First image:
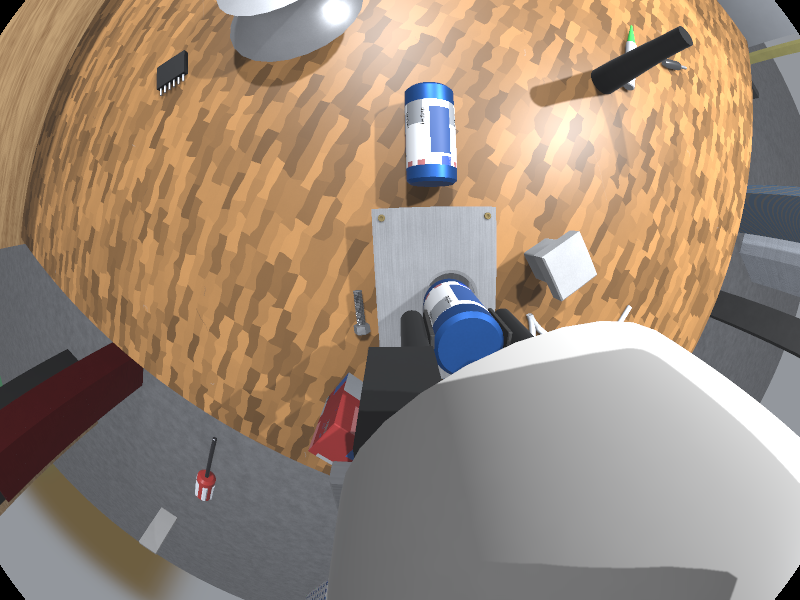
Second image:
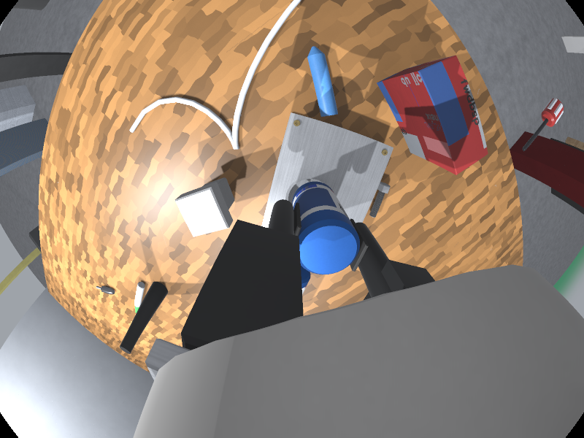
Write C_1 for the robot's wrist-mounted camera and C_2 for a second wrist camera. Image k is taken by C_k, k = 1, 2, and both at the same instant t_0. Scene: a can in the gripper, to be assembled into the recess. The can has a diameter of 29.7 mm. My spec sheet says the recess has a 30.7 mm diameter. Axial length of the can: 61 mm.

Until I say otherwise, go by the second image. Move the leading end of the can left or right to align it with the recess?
left
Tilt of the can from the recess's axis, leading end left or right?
left
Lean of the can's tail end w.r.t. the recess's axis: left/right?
right
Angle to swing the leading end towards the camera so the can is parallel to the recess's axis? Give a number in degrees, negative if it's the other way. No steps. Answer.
2
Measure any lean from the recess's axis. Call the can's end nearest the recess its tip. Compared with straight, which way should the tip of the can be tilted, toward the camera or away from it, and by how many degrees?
Toward the camera, 2°
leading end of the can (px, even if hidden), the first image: (448, 302)
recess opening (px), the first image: (450, 298)
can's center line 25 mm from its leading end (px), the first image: (455, 317)
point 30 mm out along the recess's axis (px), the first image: (461, 312)
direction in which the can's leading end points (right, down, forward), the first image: [0.01, -0.29, 0.96]
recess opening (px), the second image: (309, 199)
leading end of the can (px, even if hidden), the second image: (314, 201)
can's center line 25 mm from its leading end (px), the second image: (318, 216)
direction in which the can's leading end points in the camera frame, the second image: [-0.02, -0.43, 0.90]
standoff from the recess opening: 4 mm
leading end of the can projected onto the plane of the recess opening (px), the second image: (313, 199)
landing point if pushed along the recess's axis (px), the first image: (446, 300)
